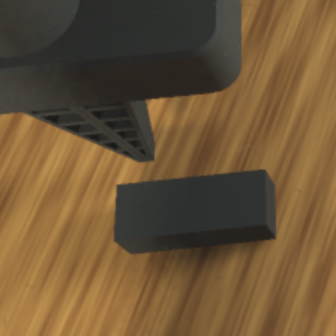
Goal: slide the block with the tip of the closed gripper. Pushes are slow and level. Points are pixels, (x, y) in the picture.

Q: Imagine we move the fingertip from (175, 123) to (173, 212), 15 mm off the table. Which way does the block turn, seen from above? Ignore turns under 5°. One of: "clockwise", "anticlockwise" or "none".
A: anticlockwise
